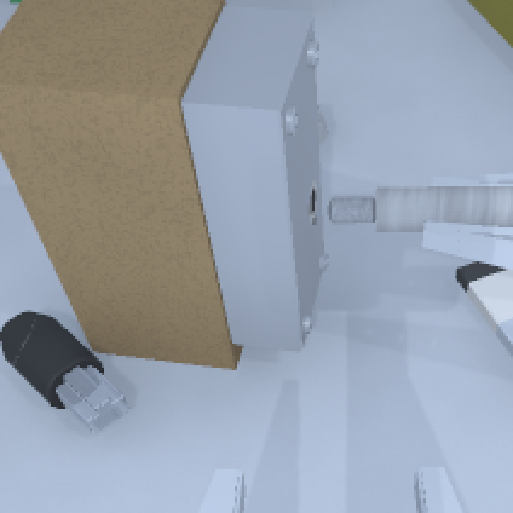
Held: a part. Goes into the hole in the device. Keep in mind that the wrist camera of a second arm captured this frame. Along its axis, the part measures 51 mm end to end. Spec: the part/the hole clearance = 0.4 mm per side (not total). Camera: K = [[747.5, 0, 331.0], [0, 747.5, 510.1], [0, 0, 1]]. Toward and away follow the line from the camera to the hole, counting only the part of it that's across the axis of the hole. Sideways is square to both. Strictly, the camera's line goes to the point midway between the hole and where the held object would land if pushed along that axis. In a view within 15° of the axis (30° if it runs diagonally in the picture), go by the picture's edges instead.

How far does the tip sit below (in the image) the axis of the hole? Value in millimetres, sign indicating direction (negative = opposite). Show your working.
Tip at (329, 210), hole at (312, 201)
Gap along the axis ≈ 6.8 mm
Pushed straight in, it lands at (300, 207)
Its miss has a component of 7.2 px toward the bottom of the picture
Scale that way ≈ 4.5 px/mm
Offset = 7.2 / 4.5 = 1.6 mm
Final answer: 1.6
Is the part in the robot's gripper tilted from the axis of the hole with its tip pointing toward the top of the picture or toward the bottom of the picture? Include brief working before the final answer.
Tip at (329, 210)
30 mm back along its center line: (461, 209)
If it were straight, that would be at (460, 223)
The difference has a component of 14.5 px toward the top of the picture
At about 4.8 px/mm, that's 14.5 / 4.8 = 3.0 mm
Its back end leans asin(3.0 / 30) = 6° that way, so its tip points toward the bottom of the picture
Final answer: Down
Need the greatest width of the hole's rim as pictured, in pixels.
27 px
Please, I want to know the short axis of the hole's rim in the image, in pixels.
5 px
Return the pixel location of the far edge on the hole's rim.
(315, 201)
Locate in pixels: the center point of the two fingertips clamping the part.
(427, 211)
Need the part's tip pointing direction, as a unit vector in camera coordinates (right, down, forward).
[-0.99, -0.04, 0.12]
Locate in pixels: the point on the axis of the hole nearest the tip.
(339, 204)
